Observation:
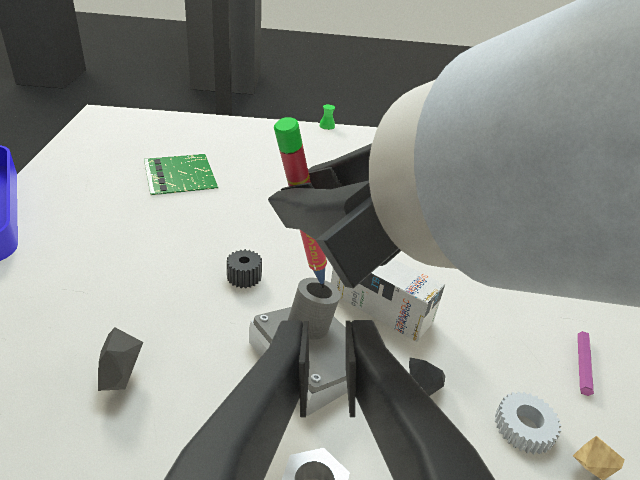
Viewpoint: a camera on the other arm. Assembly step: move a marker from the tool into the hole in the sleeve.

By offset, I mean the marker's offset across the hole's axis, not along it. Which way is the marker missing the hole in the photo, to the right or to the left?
It's missing it to the right.

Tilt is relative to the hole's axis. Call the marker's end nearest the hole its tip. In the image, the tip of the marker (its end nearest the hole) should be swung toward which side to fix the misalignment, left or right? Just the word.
left

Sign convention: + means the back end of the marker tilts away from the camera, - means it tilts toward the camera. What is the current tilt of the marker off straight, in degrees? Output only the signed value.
-27

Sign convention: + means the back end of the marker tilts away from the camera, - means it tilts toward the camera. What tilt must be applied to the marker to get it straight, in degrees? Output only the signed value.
+27
